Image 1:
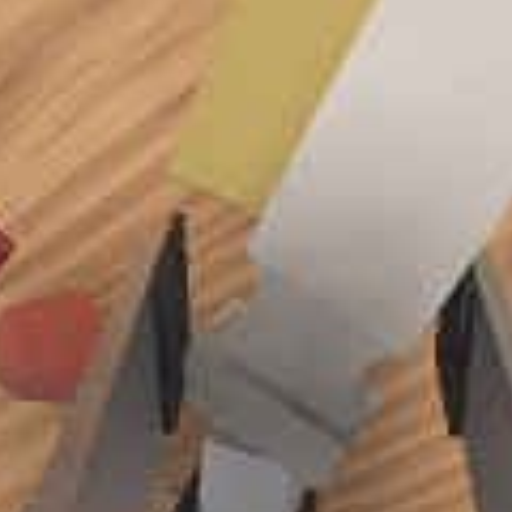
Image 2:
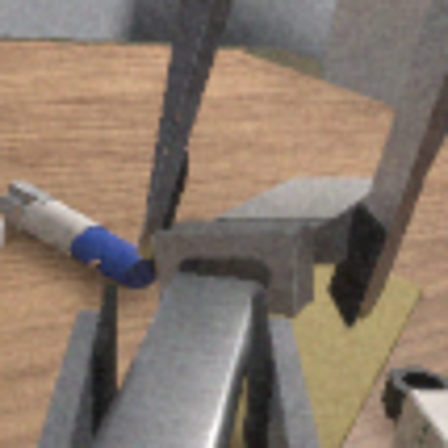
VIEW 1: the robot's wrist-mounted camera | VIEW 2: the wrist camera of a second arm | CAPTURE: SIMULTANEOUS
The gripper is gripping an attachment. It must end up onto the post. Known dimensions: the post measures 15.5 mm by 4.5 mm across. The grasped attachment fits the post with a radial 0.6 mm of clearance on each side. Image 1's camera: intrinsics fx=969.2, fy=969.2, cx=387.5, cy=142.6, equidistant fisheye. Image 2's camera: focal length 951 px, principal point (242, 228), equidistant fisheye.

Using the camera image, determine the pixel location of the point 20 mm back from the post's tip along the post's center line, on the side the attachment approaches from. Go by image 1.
(272, 344)
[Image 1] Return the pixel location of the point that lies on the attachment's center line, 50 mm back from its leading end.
(434, 126)
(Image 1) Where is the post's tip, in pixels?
(256, 444)
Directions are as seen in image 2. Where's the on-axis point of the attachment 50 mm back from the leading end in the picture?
(315, 214)
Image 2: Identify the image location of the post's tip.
(217, 290)
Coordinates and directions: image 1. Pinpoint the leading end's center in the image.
(261, 415)
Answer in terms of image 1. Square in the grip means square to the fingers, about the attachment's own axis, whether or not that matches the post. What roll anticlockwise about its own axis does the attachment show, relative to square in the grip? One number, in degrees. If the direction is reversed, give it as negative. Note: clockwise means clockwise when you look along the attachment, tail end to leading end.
-24
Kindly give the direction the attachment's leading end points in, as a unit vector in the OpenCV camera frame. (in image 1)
[-0.46, 0.79, 0.40]
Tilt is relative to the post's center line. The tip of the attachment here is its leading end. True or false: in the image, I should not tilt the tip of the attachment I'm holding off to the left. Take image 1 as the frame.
True
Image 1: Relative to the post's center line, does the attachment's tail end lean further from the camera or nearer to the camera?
Further
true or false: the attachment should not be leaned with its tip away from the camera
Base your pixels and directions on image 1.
false
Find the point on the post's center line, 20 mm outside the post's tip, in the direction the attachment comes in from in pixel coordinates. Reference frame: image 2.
(234, 244)
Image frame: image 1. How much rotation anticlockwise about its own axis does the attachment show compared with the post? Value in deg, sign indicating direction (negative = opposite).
-10
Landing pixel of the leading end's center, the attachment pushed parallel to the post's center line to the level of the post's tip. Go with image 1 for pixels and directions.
(256, 444)
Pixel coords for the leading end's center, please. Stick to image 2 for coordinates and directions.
(223, 274)
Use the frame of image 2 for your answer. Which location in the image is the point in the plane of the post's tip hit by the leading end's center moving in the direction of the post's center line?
(217, 290)
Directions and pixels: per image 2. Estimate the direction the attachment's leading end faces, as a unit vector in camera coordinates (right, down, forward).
[-0.37, 0.21, -0.90]
